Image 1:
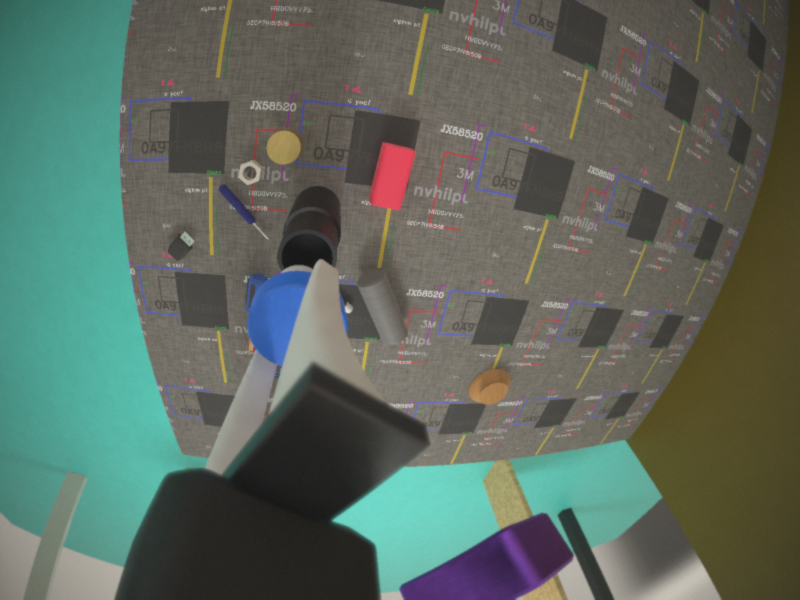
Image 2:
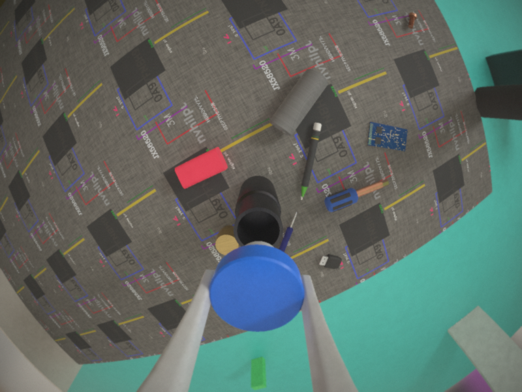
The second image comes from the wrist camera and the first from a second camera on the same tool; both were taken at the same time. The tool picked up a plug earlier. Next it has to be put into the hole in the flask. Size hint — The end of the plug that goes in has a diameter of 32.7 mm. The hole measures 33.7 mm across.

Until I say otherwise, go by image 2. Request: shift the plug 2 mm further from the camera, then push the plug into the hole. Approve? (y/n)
No. That move goes the wrong way. Swing the plug's rear end 3 deg further from the camera, pivoting on its leading end. Move the plug 2 mm nearer to the camera. Then slide it straight in.
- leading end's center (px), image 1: (298, 287)
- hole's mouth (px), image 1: (306, 258)
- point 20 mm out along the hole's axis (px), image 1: (304, 271)
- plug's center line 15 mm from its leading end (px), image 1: (298, 301)
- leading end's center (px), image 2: (258, 260)
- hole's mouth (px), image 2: (258, 231)
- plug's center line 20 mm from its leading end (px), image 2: (257, 277)
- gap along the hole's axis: 42 mm
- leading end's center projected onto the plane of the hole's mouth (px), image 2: (258, 233)
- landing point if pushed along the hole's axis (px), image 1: (305, 256)
